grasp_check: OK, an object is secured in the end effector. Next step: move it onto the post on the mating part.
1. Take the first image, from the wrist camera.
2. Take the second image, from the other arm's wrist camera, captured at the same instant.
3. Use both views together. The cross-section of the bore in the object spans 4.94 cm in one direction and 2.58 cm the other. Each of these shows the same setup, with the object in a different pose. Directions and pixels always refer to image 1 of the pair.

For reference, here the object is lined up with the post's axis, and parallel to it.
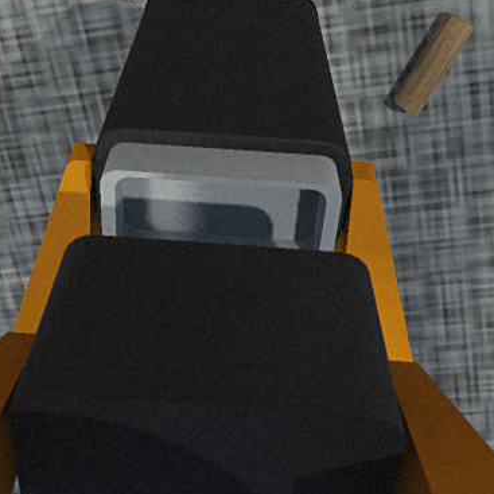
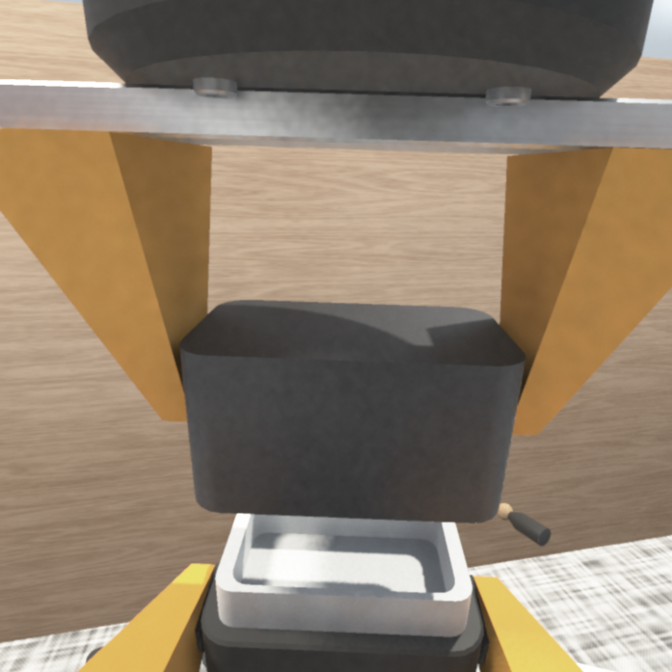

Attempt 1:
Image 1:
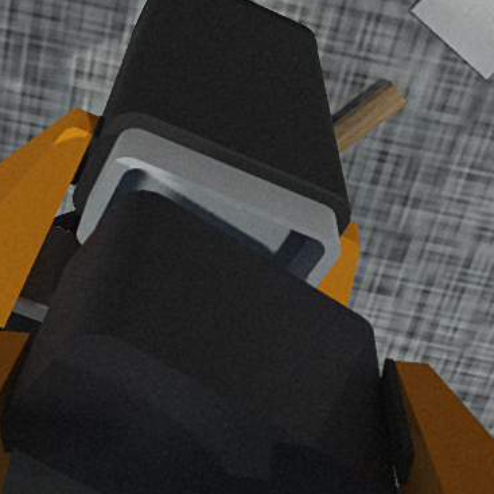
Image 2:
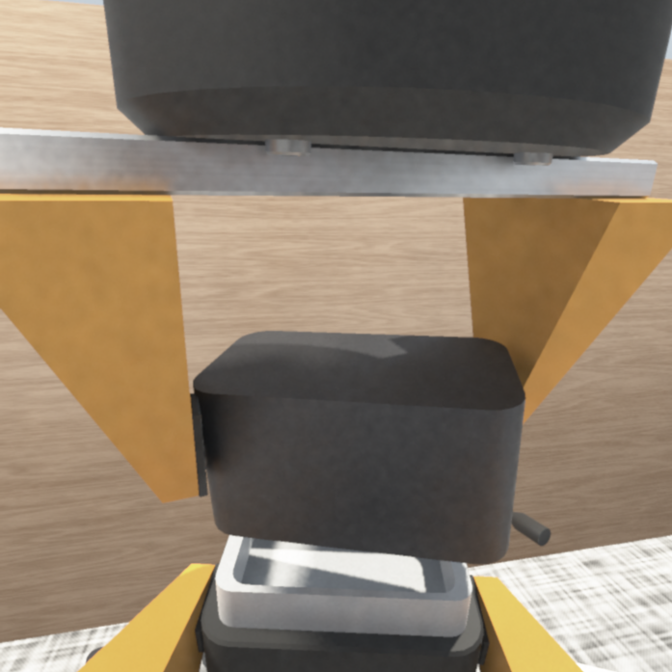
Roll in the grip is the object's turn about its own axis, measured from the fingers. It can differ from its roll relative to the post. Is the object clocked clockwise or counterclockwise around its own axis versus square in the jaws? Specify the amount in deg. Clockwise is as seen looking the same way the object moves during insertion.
Clockwise, 32°
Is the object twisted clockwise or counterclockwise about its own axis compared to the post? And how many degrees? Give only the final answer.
Clockwise, 9°
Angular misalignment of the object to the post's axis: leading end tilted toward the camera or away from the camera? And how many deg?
Away, 1°
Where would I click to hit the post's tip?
[208, 243]
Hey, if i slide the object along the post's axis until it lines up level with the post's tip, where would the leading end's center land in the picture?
[221, 249]
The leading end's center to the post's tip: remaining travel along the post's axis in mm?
13.0 mm

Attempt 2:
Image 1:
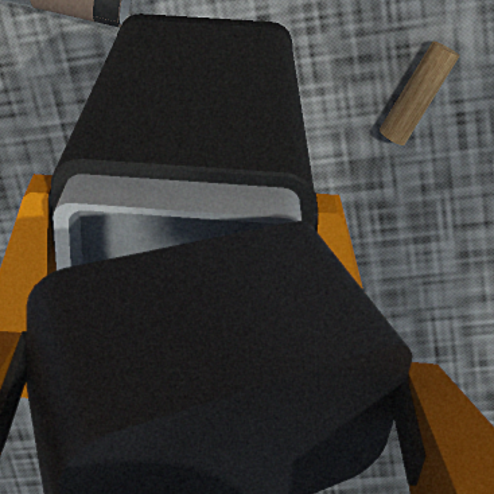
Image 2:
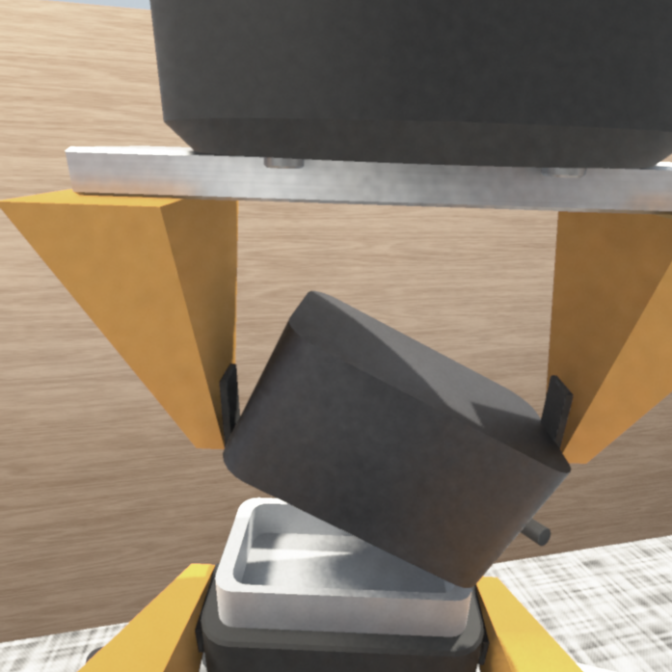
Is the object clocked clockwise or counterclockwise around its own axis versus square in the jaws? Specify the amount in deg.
Clockwise, 4°
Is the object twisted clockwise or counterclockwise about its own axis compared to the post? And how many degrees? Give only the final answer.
Clockwise, 4°
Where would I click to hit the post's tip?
[176, 261]
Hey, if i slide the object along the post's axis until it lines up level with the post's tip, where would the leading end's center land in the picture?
[186, 252]
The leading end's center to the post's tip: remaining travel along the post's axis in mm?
13.5 mm

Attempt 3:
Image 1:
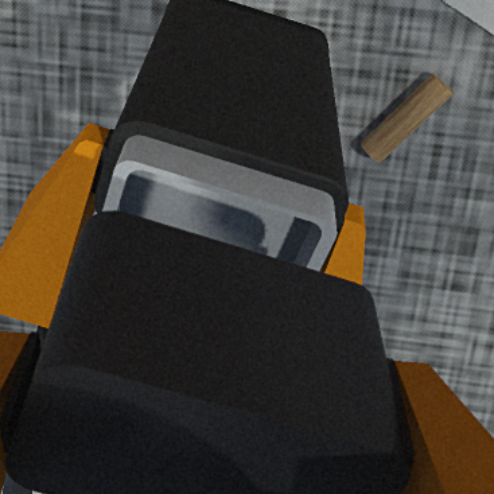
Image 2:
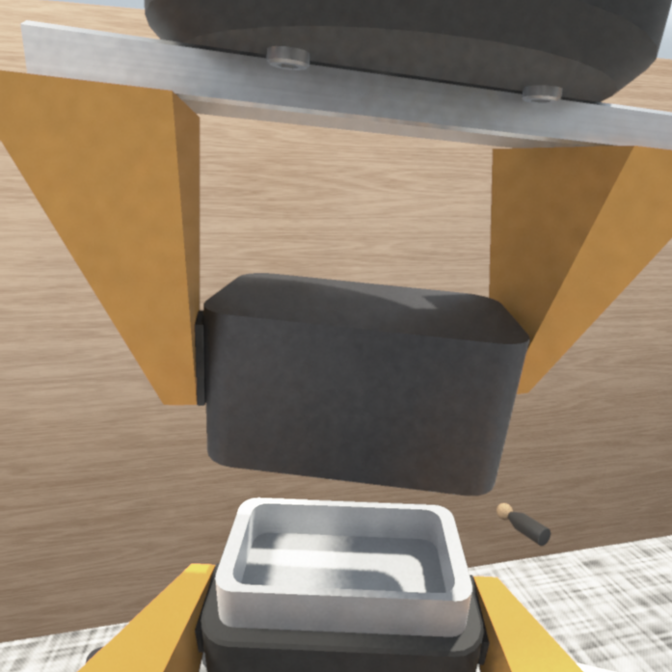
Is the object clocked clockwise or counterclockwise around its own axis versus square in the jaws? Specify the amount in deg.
Clockwise, 17°
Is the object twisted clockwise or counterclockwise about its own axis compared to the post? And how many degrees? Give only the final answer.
Clockwise, 3°
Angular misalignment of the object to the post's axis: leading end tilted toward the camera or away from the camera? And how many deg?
Toward, 1°
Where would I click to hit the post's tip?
[213, 234]
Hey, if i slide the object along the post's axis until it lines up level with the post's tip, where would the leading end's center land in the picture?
[224, 217]
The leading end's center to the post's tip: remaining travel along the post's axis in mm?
22.4 mm

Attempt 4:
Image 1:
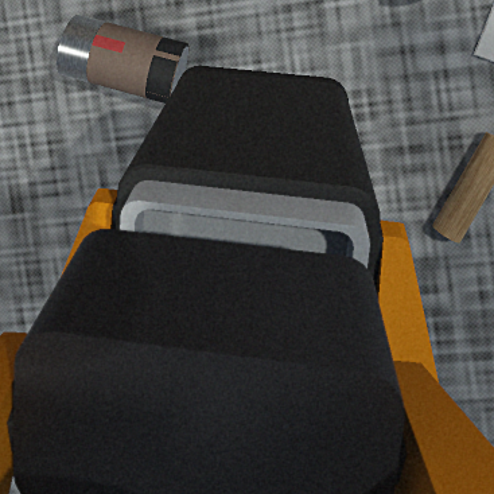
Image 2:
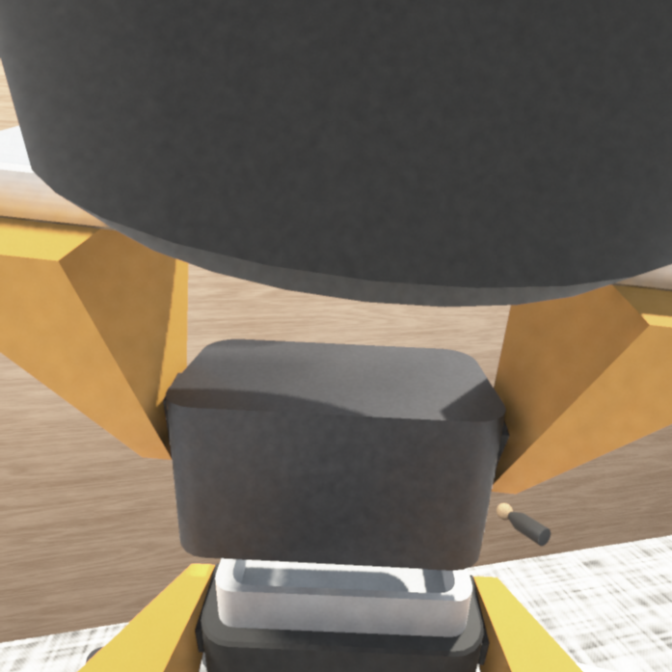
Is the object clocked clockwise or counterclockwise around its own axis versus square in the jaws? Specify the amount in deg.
Clockwise, 1°
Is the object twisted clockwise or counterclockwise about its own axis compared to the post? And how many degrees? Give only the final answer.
0°
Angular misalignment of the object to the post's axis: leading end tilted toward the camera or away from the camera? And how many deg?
Away, 1°
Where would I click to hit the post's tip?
[239, 271]
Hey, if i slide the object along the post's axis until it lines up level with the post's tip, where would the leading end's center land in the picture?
[225, 278]
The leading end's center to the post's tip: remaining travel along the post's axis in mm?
11.3 mm
